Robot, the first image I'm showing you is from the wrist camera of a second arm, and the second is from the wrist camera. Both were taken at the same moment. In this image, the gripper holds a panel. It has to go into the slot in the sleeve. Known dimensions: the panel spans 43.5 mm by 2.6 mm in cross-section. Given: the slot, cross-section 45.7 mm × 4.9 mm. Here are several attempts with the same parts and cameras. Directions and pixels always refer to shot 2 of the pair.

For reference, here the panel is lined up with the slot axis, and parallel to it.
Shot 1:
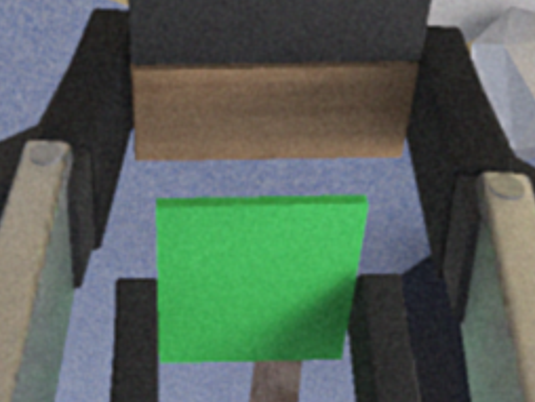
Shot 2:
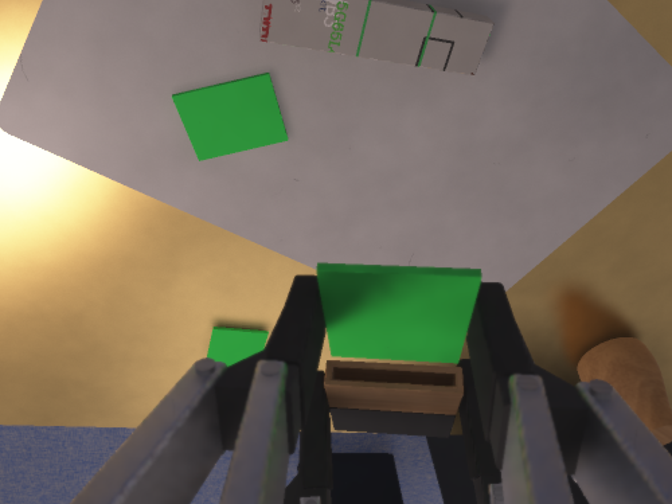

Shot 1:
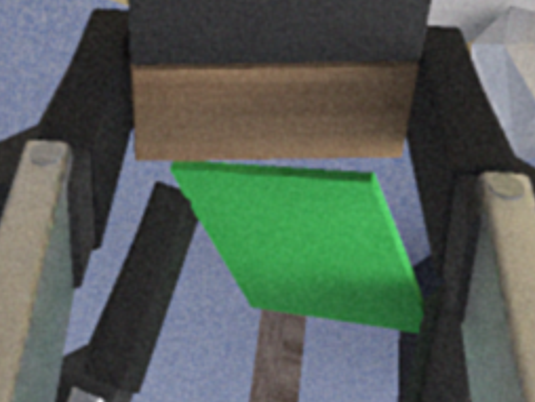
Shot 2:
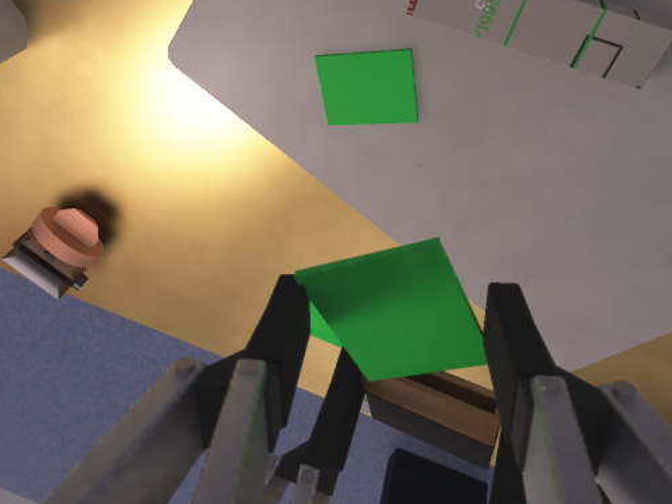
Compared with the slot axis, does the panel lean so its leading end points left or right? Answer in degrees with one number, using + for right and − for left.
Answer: 19
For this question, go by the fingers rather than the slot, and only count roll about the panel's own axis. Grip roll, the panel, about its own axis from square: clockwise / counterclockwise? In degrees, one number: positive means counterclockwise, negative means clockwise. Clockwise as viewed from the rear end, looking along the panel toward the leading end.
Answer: -2
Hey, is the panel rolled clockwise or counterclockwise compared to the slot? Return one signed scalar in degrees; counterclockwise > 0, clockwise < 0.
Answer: 22
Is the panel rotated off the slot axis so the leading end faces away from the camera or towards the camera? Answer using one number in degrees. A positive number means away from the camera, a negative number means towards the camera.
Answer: -10
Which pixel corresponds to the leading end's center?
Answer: [429, 369]
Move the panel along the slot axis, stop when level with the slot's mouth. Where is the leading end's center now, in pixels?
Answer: [429, 379]
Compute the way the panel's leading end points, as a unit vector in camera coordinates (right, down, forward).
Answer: [0.42, 0.72, 0.55]

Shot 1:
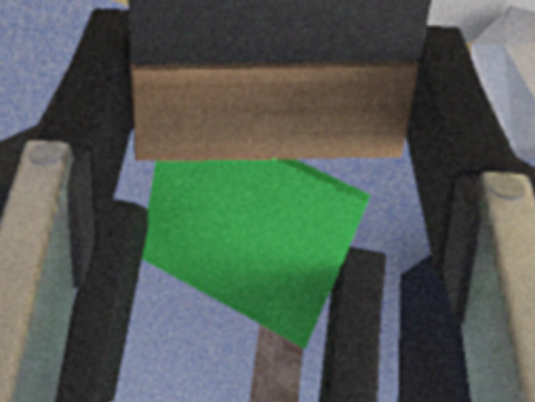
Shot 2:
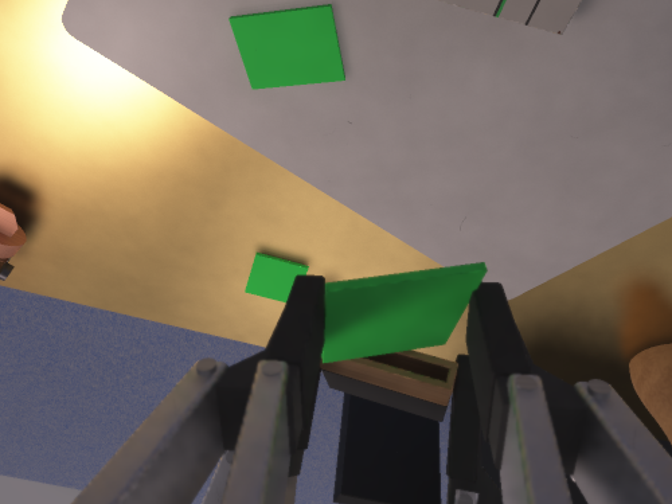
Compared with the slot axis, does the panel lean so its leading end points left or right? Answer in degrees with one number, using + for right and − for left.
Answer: -8
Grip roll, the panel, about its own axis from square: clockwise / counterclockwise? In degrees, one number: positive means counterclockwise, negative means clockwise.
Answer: 14
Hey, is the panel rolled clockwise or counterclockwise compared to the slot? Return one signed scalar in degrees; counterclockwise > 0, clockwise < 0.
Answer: 28
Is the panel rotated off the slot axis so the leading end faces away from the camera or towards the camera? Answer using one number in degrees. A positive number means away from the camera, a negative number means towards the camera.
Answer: -2
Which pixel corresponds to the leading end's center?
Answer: [384, 350]
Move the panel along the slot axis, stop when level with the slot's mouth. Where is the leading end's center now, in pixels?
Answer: [384, 353]
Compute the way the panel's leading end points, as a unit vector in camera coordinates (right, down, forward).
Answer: [-0.05, 0.57, 0.82]

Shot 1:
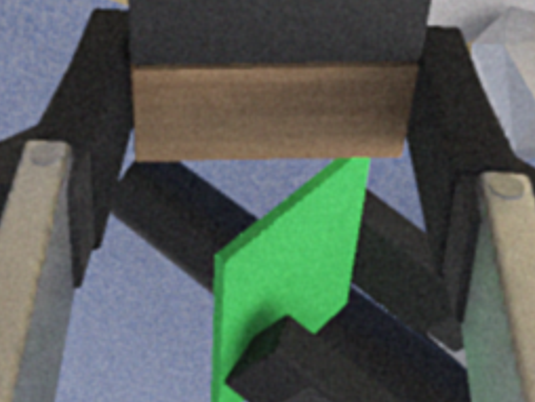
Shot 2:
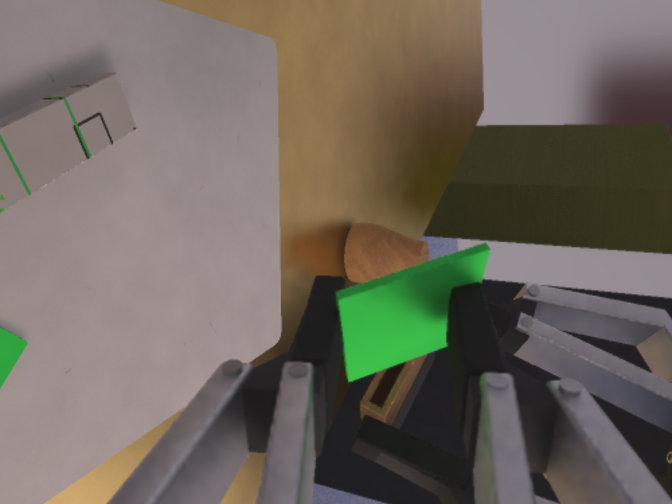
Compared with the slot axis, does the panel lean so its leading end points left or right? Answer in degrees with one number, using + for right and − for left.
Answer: 0
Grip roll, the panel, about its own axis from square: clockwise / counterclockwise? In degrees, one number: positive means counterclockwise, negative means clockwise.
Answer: 24
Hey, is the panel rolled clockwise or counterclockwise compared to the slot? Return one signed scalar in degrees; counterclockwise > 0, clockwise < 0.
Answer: -40
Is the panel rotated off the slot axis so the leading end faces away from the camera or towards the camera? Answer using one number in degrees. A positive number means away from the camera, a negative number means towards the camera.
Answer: 0
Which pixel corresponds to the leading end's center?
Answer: [406, 357]
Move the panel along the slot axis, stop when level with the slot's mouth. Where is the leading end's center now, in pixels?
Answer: [405, 370]
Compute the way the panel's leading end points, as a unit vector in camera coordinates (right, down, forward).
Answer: [0.05, 0.63, 0.77]
